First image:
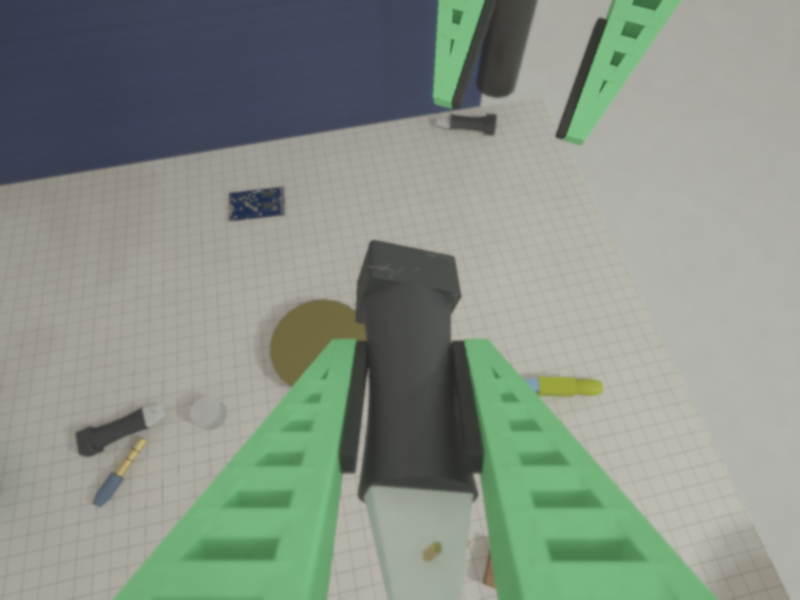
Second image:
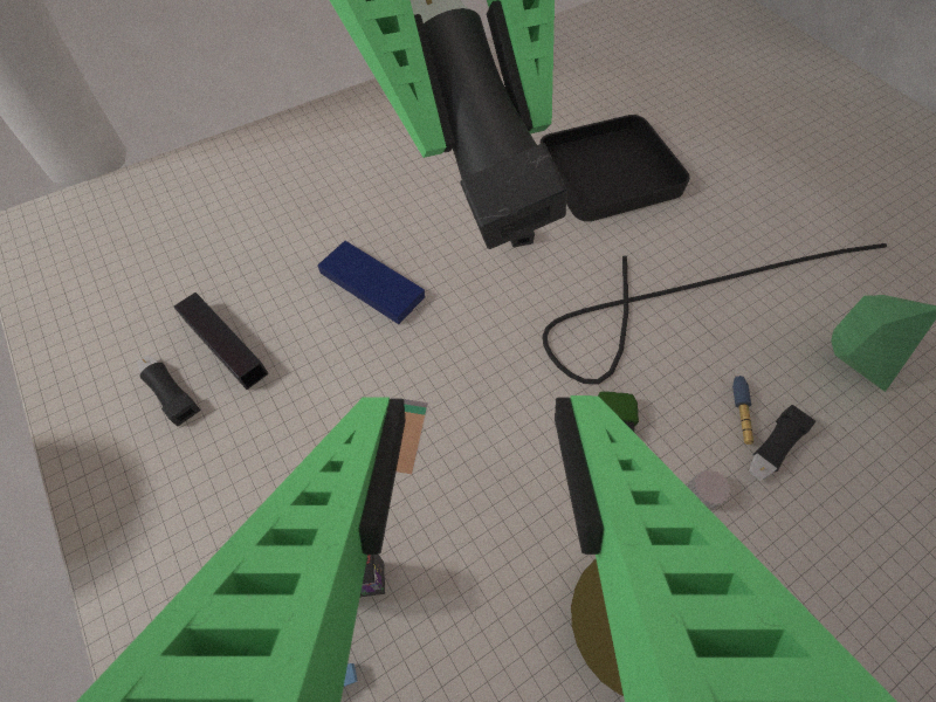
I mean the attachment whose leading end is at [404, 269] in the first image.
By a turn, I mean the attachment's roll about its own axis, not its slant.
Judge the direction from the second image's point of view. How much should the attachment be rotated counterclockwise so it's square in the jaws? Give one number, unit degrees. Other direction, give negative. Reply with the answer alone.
-17.8
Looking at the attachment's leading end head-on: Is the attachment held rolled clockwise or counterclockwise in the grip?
Counterclockwise
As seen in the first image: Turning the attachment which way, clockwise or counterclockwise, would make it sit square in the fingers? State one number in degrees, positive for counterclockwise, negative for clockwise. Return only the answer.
17.8
